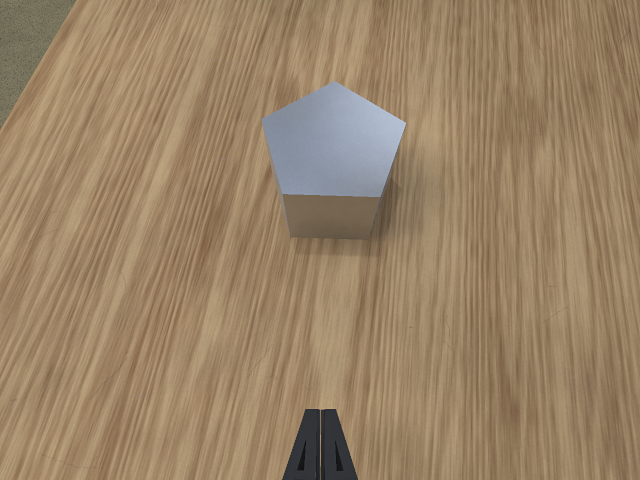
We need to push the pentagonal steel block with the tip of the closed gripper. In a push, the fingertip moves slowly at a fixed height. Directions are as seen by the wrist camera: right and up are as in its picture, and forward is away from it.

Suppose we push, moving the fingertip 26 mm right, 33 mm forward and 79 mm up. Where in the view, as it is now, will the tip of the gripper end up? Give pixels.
(388, 172)

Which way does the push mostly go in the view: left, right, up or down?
up

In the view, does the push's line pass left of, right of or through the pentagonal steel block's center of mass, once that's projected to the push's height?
Right of it

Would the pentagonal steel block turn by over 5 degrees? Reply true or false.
true
